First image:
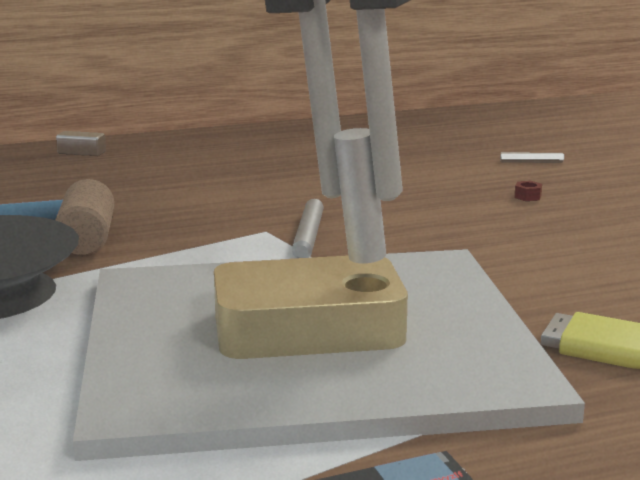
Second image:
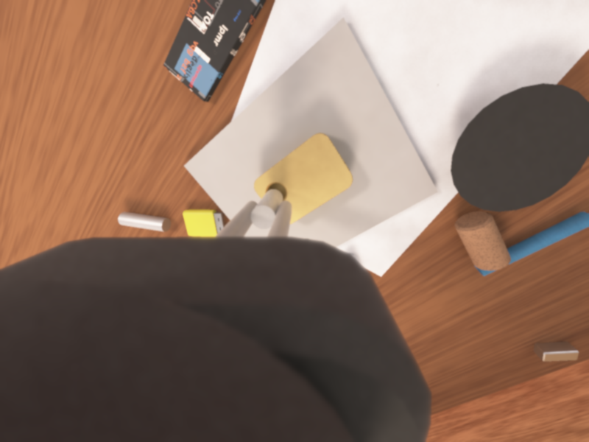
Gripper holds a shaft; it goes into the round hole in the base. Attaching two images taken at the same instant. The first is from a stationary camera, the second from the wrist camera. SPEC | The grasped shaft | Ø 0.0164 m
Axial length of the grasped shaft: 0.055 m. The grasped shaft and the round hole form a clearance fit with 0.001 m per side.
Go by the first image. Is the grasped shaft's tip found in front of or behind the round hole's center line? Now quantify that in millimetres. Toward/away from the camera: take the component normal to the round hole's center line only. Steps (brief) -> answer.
The first image: leading end at [367, 255], round hole at [365, 282]
The second image: leading end at [273, 198], round hole at [276, 193]
Let g be the gap along the axis, d the offset away from the first image's camera, and s the offset to the right in the first image
s ≈ 0.6 mm
In the first image it looks 11.6 mm out along the axis: 0.92 g + 0.39 d = 11.6
In the second image it looks 0.9 mm across the axis (right is positive): 0.89 d - 0.45 s = 0.9
Solving: g = 12.1 mm, d = 1.3 mm
Final answer: behind, 1.3 mm
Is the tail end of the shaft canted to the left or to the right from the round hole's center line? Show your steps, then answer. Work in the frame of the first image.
Leading end at [367, 255]
50 mm back along its center line: [354, 146]
If it were straight, that would be at [369, 144]
The difference has a component of 14.4 px to the left
At about 2.4 px/mm, that's 14.4 / 2.4 = 6.0 mm
Its tail end leans asin(6.0 / 50) = 7° that way, so its leading end points to the right
Final answer: left
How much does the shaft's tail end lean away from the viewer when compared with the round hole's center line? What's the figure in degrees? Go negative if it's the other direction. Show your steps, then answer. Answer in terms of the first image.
Leading end at [367, 255]
50 mm back along its center line: [354, 146]
If it were straight, that would be at [369, 144]
The difference has a component of 0.7 px toward the viewer
At about 0.64 px/mm, that's 0.7 / 0.64 = 1.1 mm
Its tail end leans asin(1.1 / 50) = 1° that way, so its leading end points away from the viewer
Final answer: -1
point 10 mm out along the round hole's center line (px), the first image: [366, 261]
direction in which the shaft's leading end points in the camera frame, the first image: [0.12, 0.92, 0.36]
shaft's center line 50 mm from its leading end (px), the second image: [264, 215]
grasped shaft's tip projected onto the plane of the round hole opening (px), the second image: [276, 194]
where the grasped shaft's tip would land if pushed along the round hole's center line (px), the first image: [367, 281]
